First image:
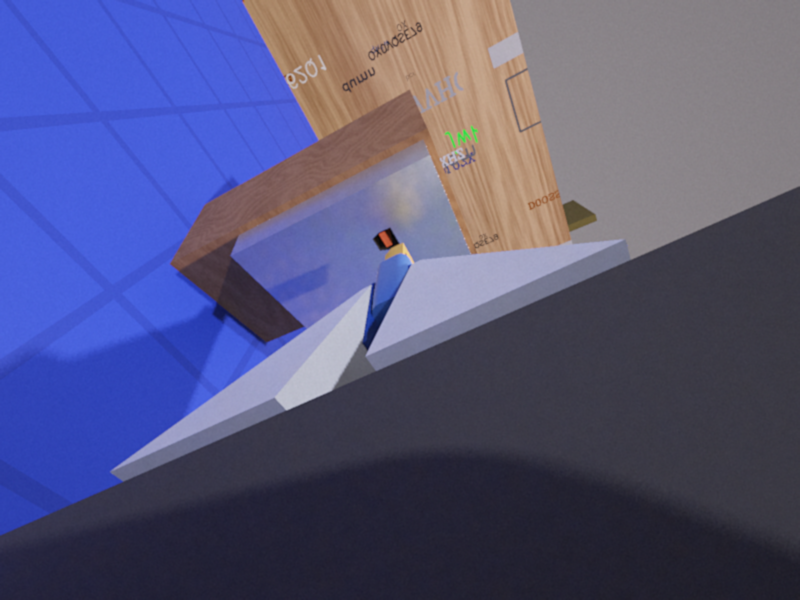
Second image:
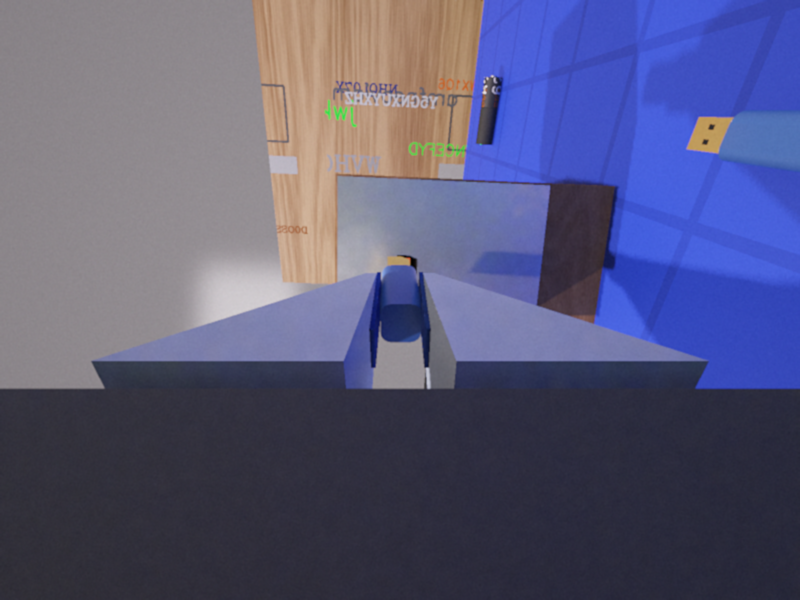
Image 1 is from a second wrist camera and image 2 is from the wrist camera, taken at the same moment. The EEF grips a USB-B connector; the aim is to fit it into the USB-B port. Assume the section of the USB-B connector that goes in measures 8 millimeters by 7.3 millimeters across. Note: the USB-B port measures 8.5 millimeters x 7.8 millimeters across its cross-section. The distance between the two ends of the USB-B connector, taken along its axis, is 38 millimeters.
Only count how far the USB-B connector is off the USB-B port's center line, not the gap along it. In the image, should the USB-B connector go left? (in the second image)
No
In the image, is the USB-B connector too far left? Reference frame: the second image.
Yes
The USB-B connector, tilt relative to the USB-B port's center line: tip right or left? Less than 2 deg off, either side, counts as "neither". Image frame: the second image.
neither
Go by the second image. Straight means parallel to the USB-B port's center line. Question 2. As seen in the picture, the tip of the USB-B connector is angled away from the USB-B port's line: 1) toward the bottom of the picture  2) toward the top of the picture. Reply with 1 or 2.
2
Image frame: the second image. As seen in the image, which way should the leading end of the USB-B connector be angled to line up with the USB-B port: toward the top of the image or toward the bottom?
bottom
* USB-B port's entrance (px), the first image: (385, 240)
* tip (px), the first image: (398, 257)
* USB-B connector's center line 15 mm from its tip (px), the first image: (398, 276)
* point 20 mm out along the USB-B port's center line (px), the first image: (390, 276)
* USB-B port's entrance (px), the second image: (406, 266)
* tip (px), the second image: (398, 267)
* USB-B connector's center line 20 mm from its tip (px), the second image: (399, 292)
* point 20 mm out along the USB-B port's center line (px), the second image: (410, 273)
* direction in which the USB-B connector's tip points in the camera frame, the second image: [-0.02, -0.45, 0.89]
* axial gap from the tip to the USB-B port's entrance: 11.2 mm
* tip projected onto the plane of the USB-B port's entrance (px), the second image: (397, 264)
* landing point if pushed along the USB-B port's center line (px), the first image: (395, 238)
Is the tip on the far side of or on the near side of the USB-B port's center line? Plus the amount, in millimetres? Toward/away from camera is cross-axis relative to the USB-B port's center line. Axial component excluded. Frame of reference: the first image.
0.4 mm to the near side
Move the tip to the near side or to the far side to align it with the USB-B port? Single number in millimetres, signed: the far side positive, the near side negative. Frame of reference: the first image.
0.4
